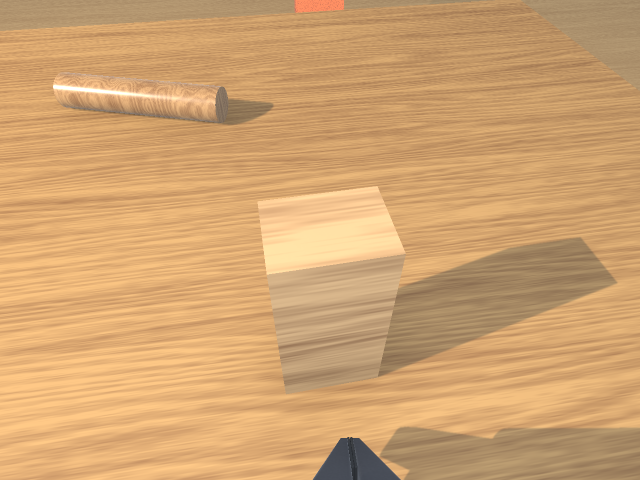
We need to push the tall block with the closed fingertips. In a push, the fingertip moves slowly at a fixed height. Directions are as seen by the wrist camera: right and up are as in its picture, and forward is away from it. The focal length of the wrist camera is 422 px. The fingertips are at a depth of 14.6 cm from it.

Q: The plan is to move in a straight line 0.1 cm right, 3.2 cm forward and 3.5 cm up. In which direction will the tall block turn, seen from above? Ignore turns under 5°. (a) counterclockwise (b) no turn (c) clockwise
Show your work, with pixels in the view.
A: The push goes from (349, 450) to (345, 329).
In the view, it goes mostly up.
The center of mass is at (326, 302). Projected to the push's height, it's at (325, 339).
The push's line passes right of the center of mass.
Pushing up, right of the center of mass, turns it counterclockwise.
Answer: a

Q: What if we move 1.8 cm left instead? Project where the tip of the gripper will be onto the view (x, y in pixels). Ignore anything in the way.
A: (297, 449)

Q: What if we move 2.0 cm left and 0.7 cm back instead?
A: (291, 461)
